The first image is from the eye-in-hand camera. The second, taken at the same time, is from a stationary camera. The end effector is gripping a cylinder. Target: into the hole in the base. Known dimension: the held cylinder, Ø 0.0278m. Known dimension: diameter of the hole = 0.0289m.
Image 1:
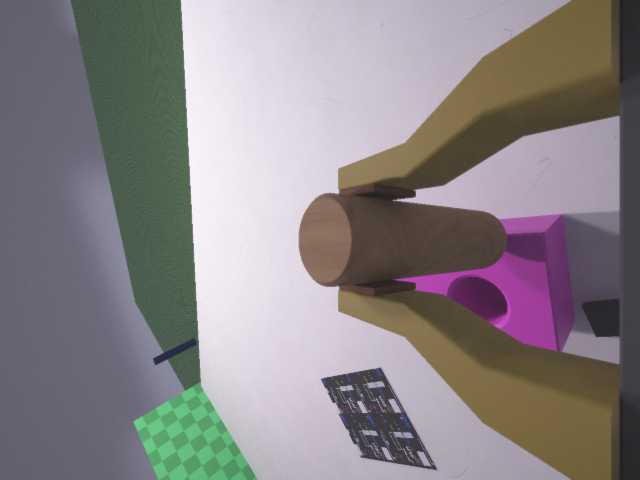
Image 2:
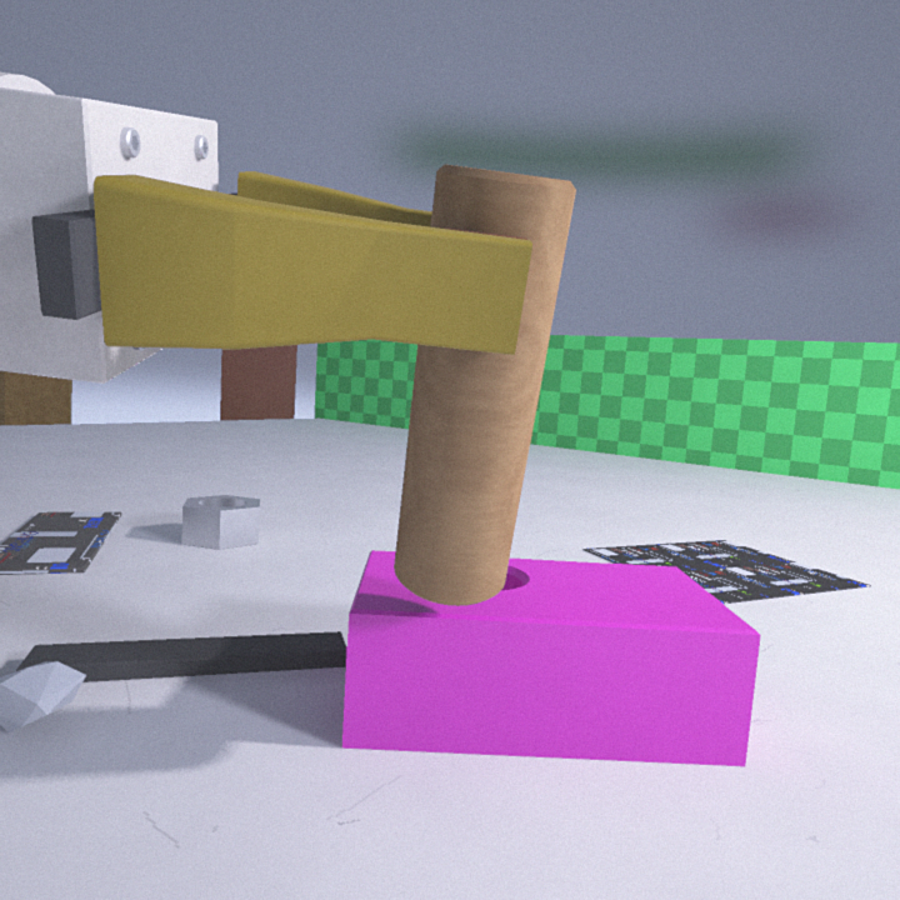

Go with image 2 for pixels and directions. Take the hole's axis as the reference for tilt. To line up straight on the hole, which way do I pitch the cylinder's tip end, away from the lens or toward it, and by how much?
Toward the lens, 16°
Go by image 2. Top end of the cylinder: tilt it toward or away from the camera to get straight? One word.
away
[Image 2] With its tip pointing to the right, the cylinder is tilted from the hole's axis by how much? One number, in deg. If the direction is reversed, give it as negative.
-4
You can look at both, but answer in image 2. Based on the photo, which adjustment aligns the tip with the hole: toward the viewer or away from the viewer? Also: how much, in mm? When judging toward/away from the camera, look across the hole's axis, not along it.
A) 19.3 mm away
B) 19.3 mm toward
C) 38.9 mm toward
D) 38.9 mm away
D
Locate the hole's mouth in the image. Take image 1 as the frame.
(476, 303)
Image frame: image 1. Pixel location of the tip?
(476, 239)
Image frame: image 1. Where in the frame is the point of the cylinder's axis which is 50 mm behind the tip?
(413, 239)
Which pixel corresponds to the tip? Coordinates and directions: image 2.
(449, 575)
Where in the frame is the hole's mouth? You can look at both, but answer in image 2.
(476, 574)
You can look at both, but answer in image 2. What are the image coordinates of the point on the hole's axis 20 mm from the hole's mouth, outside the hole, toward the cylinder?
(480, 509)
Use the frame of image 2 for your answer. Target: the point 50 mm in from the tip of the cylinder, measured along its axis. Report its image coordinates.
(476, 384)
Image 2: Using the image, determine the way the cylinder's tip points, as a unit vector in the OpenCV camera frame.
[-0.12, 0.92, 0.38]
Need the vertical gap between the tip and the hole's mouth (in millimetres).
10.4 mm
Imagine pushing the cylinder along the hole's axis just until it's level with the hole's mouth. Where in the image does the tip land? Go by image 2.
(446, 616)
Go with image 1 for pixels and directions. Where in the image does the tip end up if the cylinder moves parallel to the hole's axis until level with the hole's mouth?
(485, 234)
